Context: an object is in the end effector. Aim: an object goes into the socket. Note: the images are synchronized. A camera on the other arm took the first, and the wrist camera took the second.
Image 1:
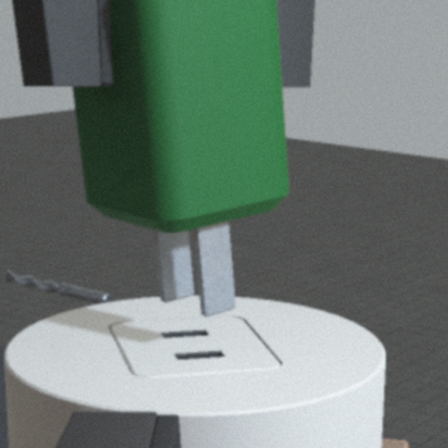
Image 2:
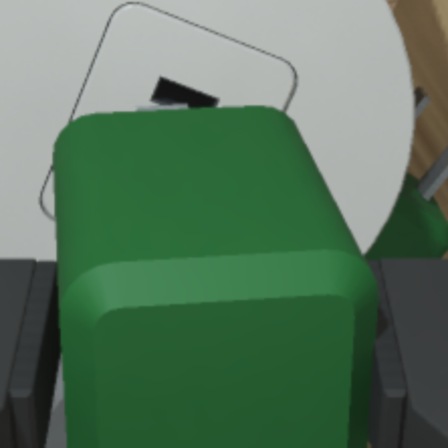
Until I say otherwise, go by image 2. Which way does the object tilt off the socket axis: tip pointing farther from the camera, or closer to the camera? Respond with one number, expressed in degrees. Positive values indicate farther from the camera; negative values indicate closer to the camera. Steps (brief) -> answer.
If it were straight, the object would be seen about 21° from end-on
It's seen about 24° from end-on
Its rear end leans 24 - 21 = 3° farther from the camera, so its tip points closer to the camera
So: -3

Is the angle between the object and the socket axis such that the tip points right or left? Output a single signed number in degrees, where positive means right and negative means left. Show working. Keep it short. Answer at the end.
Tip at (162, 156)
50 mm back along its center line: (214, 372)
If it were straight, that would be at (171, 355)
The difference has a component of 42.8 px right
At about 10.98 px/mm, that's 42.8 / 10.98 = 3.9 mm
Its rear end leans asin(3.9 / 50) = 4° that way, so its tip points left
So: -4

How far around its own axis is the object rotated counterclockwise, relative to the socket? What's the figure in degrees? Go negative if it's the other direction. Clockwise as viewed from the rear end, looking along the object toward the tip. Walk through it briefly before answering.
Across its tip, its midline runs from (137, 158) to (187, 155)
Matched to the socket, that would run from (139, 149) to (185, 164)
So it's rolled about 23° counterclockwise
So: 23

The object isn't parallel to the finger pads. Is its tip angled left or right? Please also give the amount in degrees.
7° left

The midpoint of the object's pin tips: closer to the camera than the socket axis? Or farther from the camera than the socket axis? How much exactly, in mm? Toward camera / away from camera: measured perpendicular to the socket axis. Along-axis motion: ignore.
0.8 mm closer

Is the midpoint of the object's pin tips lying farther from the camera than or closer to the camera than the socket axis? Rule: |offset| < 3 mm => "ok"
ok

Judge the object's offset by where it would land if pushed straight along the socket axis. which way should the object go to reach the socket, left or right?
right

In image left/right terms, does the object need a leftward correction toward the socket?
No
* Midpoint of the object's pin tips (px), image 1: (197, 305)
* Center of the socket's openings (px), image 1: (192, 344)
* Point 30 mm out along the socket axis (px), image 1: (191, 177)
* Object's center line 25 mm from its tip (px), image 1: (184, 165)
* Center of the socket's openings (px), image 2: (166, 142)
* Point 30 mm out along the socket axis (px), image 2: (172, 237)
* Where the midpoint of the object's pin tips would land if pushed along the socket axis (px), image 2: (161, 137)
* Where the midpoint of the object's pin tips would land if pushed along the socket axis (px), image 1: (197, 344)
